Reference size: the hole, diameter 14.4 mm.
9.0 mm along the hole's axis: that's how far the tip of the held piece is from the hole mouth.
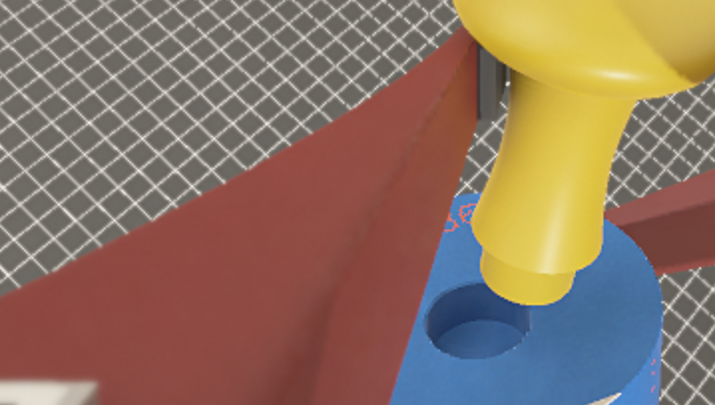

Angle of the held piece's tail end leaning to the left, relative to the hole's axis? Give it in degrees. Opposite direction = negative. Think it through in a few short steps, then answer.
Leading end at (525, 275)
30 mm back along its center line: (574, 81)
If it were straight, that would be at (521, 86)
The difference has a component of 54.0 px to the right
At about 8.08 px/mm, that's 54.0 / 8.08 = 6.7 mm
Its tail end leans asin(6.7 / 30) = 13° that way, so its leading end points to the left
=> -13
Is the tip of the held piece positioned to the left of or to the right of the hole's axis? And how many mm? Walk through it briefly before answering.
Leading end at (525, 275), hole at (478, 318)
Gap along the axis ≈ 9.0 mm
Pushed straight in, it lands at (526, 325)
Its miss has a component of 47.9 px to the right
Scale that way ≈ 7.32 px/mm
Offset = 47.9 / 7.32 = 6.5 mm
=> 6.5 mm right
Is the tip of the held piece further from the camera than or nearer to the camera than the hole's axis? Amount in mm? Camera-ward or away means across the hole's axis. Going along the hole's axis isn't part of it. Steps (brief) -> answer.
Leading end at (525, 275), hole at (478, 318)
Gap along the axis ≈ 9.0 mm
Pushed straight in, it lands at (526, 325)
Its miss has a component of 10.6 px nearer to the camera
Scale that way ≈ 5.28 px/mm
Offset = 10.6 / 5.28 = 2.0 mm
=> 2.0 mm nearer
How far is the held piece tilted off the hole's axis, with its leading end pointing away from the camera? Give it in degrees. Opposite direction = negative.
-4
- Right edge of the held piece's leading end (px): (569, 280)
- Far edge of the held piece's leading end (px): (523, 247)
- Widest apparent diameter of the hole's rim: 105 px
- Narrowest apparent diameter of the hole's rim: 75 px
